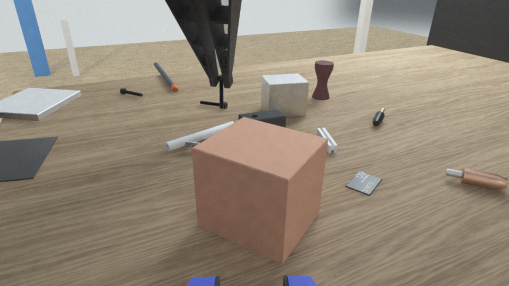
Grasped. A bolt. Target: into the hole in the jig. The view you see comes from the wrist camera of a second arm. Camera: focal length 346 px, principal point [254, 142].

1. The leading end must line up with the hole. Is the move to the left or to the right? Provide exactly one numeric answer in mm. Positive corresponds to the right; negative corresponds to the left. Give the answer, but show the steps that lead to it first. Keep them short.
Leading end at [221, 107], hole at [254, 115]
Gap along the axis ≈ 1.3 mm
Pushed straight in, it lands at [221, 109]
Its miss has a component of 32.7 px to the left
Scale that way ≈ 1.08 px/mm
Offset = 32.7 / 1.08 = 30.3 mm
Answer: 30.3
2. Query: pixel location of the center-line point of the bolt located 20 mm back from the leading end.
[221, 87]
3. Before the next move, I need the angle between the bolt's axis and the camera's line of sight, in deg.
69
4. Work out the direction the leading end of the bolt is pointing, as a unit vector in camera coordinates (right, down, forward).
[-0.03, 0.90, 0.44]
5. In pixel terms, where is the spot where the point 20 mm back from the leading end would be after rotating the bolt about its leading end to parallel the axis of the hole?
[220, 87]
